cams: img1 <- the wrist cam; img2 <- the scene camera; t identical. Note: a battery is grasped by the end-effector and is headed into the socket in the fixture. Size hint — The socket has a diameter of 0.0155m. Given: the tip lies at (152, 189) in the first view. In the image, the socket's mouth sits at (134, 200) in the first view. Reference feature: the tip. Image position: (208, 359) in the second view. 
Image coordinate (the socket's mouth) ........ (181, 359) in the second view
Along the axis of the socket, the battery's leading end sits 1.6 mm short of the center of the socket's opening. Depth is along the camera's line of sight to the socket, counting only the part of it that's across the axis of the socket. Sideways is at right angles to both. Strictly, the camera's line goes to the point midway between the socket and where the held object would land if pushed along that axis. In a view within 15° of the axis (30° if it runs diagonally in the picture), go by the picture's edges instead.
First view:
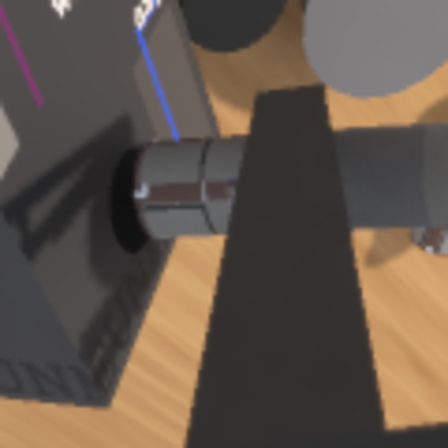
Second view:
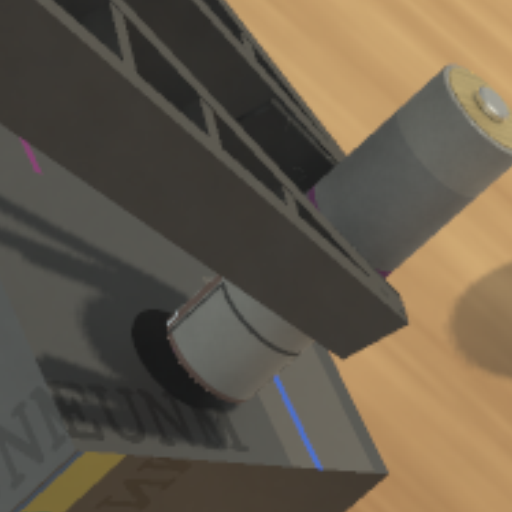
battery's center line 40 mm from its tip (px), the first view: (421, 175)
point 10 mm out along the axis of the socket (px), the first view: (197, 202)
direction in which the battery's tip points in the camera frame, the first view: [-0.98, 0.03, 0.21]
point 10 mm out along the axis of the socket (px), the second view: (232, 312)
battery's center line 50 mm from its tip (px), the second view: (487, 108)
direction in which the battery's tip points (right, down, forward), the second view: [-0.71, 0.62, 0.32]
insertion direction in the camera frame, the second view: [-0.69, 0.61, 0.40]
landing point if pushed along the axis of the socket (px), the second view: (200, 366)
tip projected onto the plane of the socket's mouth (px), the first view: (142, 189)
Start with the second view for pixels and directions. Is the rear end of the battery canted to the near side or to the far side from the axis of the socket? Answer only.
far side
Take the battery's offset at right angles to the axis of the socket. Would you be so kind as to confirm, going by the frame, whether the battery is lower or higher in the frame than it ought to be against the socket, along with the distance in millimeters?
Lower, 2 mm
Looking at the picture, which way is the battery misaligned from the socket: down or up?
Down
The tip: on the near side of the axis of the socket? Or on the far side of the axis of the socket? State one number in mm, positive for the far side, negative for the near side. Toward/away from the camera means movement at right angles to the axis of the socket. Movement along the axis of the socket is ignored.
2
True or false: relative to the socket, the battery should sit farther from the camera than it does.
False
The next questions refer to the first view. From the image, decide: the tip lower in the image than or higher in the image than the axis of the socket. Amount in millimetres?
higher, 2 mm
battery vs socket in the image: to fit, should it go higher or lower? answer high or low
low
